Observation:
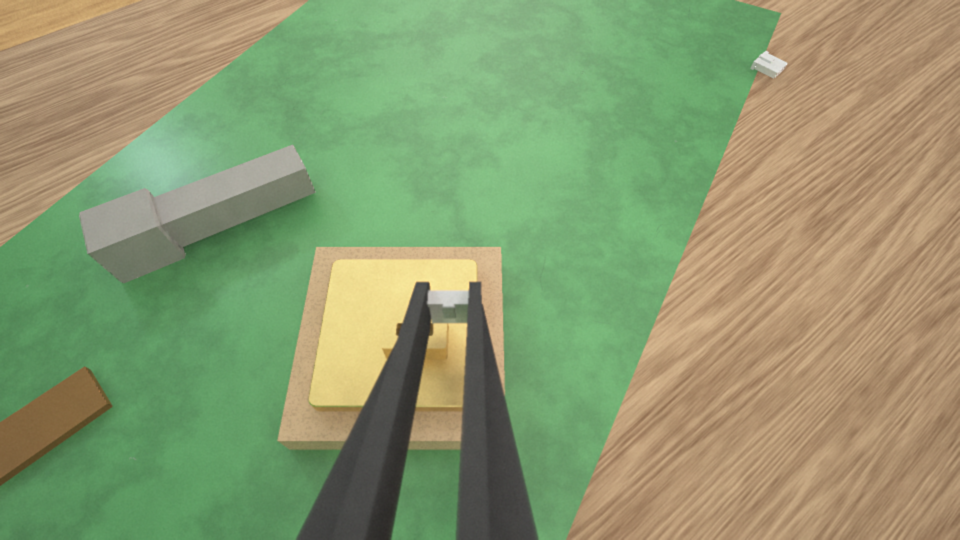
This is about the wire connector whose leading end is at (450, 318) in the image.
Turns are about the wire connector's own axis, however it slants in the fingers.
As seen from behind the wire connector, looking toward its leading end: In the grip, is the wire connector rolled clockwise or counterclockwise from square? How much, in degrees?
0°

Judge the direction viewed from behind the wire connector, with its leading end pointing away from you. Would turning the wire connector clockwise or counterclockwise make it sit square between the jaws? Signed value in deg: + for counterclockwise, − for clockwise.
0
